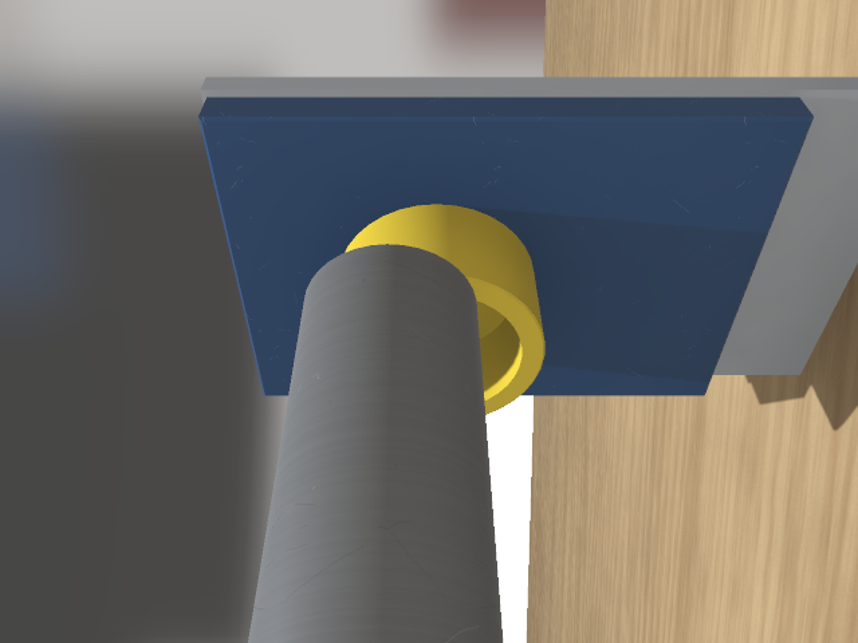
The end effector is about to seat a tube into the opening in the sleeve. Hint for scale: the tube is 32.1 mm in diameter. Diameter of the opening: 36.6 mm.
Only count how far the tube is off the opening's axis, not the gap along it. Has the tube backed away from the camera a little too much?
No
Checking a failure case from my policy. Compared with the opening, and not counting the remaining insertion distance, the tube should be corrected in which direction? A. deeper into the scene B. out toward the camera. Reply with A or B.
A
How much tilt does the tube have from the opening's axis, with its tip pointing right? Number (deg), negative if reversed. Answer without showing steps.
0
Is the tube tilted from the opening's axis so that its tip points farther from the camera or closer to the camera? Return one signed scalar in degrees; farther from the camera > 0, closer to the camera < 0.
0
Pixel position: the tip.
[390, 312]
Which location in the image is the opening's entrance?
[436, 357]
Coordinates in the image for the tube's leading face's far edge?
[391, 369]
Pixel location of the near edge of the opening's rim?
[439, 294]
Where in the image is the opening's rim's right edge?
[521, 358]
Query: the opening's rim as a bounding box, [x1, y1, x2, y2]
[351, 294, 521, 410]
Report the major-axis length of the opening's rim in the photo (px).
170
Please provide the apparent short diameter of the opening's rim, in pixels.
117
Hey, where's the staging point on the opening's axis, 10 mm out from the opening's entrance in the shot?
[437, 392]
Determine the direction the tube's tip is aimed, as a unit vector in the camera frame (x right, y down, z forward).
[-0.01, -0.70, 0.71]
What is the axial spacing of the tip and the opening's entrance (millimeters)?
9.5
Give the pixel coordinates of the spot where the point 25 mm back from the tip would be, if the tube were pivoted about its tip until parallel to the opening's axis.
[385, 417]
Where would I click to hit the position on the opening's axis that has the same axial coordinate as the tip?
[437, 390]
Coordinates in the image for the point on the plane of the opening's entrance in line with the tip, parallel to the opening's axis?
[392, 278]
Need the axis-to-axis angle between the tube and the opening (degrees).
1
